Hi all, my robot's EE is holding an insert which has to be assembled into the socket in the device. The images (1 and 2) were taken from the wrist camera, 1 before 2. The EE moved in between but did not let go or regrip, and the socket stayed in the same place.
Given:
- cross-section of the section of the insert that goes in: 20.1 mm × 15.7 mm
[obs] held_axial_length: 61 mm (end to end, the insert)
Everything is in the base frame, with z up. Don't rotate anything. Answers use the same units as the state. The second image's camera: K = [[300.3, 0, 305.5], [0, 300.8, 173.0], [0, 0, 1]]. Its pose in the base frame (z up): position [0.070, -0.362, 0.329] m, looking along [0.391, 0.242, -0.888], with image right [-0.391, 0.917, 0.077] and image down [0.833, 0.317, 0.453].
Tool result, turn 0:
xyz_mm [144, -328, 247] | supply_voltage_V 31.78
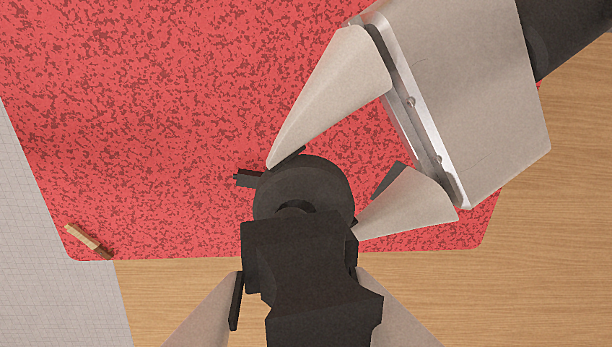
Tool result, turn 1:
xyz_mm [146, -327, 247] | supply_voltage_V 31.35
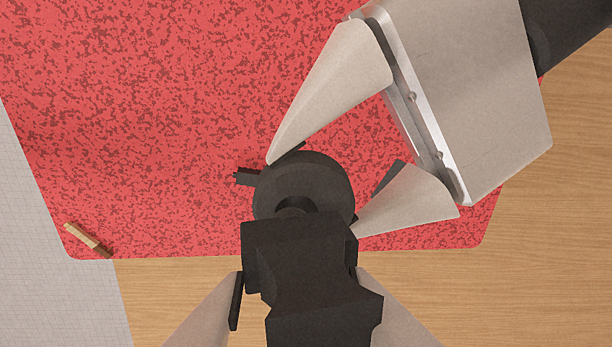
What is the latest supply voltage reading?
31.35 V
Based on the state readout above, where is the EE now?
[146, -327, 247]
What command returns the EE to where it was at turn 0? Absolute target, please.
[144, -328, 247]
